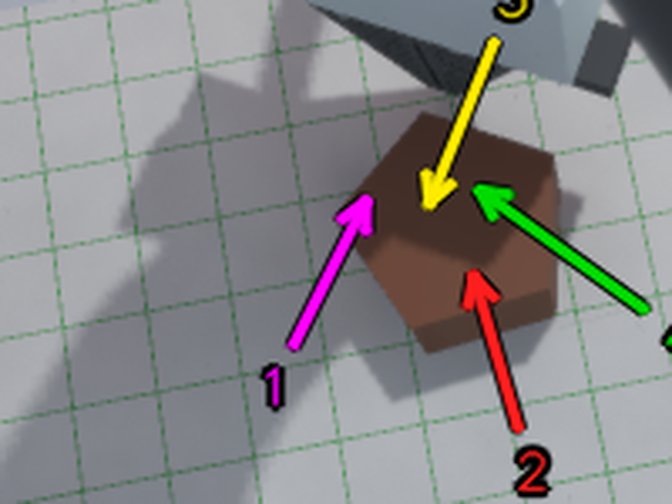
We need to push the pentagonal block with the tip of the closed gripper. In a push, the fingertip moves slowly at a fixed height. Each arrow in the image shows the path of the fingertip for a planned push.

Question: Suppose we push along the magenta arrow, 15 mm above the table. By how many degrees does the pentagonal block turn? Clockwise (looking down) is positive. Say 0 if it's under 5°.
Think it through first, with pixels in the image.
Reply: The push goes from [293, 345] to [365, 201].
In the image, it goes mostly up.
The center of mass is at [461, 235].
The push's line passes left of the center of mass.
Pushing up, left of the center of mass, turns it clockwise.
Answer: 30
